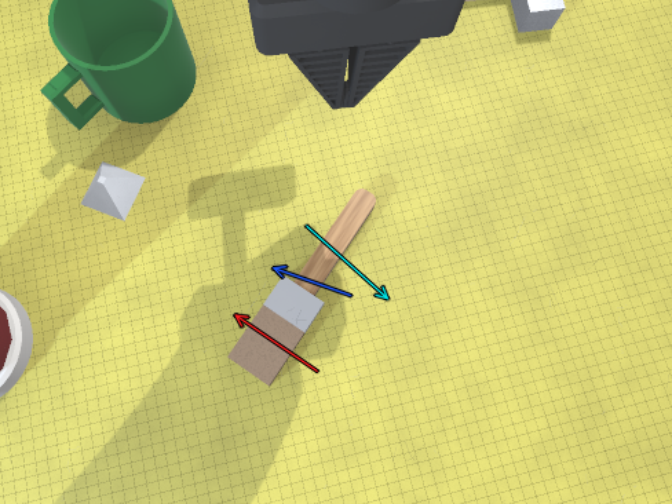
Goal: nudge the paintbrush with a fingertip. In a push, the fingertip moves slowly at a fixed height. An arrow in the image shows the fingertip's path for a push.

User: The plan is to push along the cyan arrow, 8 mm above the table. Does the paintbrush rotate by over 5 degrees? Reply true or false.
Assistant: true
